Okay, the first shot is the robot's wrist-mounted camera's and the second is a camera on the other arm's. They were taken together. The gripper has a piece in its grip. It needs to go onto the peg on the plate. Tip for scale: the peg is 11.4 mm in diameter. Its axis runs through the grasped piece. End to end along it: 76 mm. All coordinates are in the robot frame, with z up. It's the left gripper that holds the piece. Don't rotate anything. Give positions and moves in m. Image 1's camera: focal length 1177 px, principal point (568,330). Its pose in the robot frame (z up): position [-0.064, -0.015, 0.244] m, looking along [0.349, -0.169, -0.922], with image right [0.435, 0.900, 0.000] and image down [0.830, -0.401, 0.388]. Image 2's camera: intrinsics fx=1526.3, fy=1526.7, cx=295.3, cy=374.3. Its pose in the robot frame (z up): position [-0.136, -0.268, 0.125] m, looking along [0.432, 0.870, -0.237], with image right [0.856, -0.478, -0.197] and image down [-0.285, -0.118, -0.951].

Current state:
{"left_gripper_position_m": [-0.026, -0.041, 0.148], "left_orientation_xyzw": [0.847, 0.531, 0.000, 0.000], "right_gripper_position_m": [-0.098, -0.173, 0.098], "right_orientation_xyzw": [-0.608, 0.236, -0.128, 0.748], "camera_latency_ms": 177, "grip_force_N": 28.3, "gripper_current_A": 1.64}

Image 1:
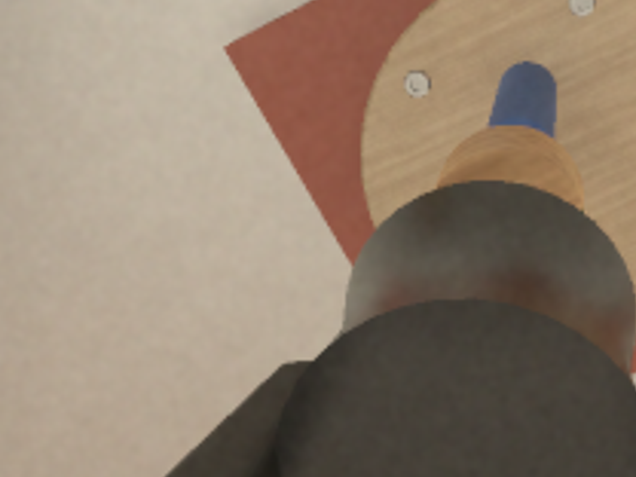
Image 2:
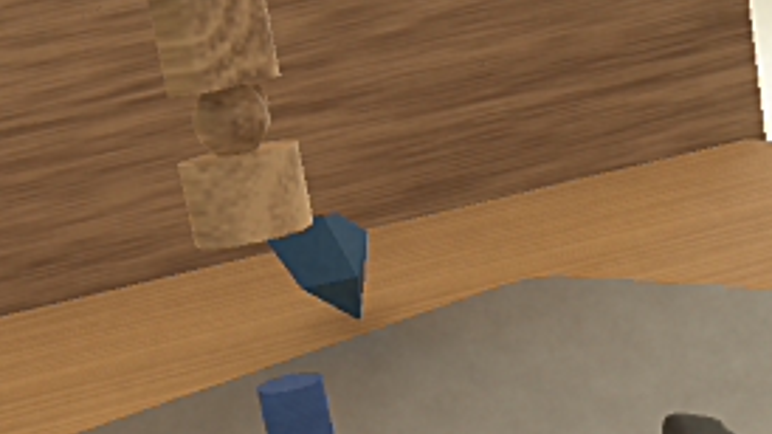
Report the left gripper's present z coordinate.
0.148 m
